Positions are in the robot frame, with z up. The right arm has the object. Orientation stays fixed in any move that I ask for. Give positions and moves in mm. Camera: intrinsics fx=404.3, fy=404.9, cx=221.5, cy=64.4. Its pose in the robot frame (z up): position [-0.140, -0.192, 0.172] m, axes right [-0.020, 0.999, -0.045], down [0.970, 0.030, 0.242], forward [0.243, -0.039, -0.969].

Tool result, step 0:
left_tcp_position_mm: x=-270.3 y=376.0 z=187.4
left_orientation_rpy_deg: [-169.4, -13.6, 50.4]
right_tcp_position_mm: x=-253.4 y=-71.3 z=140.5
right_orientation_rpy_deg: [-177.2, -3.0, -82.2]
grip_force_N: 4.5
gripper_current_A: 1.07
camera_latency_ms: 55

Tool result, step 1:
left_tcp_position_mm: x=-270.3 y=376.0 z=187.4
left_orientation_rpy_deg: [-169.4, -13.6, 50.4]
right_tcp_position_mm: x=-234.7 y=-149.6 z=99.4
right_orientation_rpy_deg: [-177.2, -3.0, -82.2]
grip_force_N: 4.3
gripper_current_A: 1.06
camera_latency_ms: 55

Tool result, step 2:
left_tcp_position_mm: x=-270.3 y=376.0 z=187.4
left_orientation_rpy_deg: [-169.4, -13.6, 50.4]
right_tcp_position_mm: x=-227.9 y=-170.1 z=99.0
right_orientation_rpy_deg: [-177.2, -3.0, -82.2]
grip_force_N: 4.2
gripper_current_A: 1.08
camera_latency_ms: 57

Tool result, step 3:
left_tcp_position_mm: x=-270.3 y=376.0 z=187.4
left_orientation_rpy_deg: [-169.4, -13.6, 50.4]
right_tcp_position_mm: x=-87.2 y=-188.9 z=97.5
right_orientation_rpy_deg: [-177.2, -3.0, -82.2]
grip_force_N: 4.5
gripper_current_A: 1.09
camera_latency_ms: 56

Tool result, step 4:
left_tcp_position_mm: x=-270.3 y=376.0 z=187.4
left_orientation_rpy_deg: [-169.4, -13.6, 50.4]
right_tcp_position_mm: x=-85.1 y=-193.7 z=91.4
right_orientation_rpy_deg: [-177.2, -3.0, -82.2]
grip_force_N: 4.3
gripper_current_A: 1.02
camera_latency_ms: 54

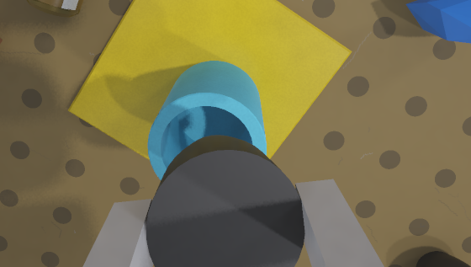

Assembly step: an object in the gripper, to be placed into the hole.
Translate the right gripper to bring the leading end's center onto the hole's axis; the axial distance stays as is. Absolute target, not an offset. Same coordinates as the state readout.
x=-84.5 y=-198.2 z=91.4
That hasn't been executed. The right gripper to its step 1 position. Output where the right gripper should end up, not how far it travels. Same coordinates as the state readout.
x=-234.7 y=-149.6 z=99.4
